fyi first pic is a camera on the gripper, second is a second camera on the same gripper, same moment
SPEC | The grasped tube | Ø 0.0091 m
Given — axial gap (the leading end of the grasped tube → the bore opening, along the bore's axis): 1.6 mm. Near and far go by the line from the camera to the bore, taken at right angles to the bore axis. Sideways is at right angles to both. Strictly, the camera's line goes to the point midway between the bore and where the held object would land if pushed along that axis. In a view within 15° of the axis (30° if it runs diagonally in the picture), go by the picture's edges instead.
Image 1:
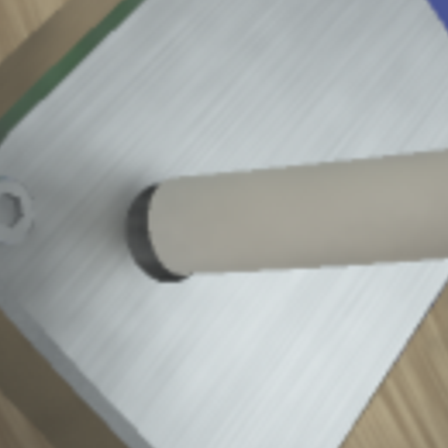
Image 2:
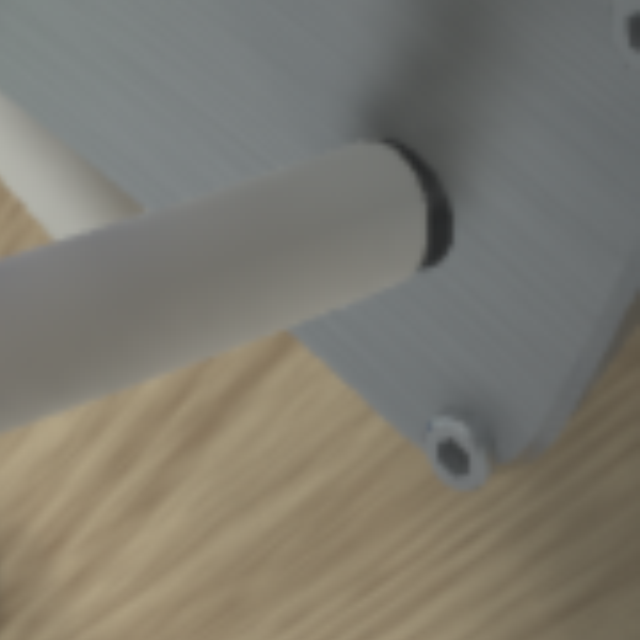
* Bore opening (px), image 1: (167, 233)
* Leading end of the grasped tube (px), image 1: (179, 226)
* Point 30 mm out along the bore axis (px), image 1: (372, 214)
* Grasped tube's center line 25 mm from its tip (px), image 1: (410, 207)
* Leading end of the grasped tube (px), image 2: (378, 213)
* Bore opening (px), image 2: (397, 204)
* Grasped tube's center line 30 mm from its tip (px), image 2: (65, 324)
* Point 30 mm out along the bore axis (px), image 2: (140, 475)
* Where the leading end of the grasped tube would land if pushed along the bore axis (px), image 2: (389, 200)
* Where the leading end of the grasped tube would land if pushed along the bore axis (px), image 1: (170, 226)

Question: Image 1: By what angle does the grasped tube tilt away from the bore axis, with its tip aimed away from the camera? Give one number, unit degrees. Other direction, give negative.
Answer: -19

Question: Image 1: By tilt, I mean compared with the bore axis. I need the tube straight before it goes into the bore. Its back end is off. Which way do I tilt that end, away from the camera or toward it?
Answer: Toward the camera.
